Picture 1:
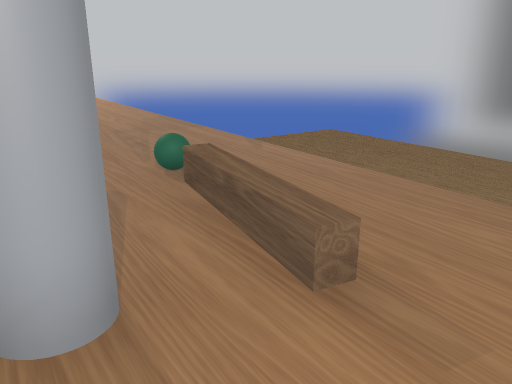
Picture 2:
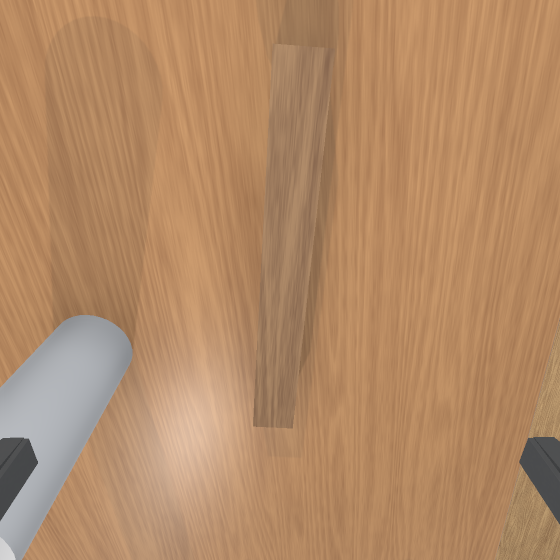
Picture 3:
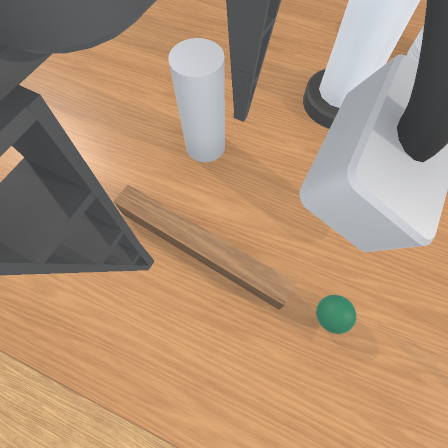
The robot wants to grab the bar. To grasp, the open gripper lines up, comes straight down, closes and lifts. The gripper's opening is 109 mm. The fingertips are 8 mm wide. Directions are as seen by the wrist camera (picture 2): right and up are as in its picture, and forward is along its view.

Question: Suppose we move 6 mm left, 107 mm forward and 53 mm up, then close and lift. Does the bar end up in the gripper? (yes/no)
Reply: yes

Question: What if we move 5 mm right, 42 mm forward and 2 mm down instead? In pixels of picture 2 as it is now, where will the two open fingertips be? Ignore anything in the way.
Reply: (131, 401) and (459, 400)

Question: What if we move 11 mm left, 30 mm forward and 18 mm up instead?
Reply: (59, 347) and (422, 347)

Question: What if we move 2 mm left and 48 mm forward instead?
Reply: (116, 389) and (430, 389)
